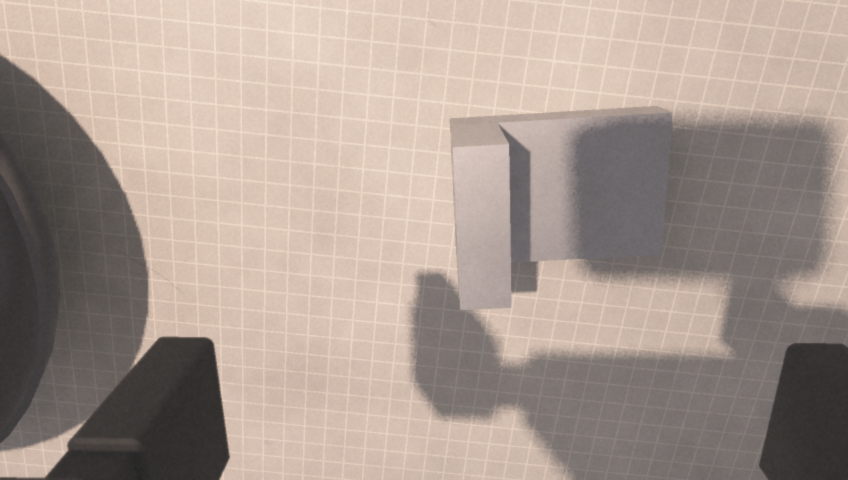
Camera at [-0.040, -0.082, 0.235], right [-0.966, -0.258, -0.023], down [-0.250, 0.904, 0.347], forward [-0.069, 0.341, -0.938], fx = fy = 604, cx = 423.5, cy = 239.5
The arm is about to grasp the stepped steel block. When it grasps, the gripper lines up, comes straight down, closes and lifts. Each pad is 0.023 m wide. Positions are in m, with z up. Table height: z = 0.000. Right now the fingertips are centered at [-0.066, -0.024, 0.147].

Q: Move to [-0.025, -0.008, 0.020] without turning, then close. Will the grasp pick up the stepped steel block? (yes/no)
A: no
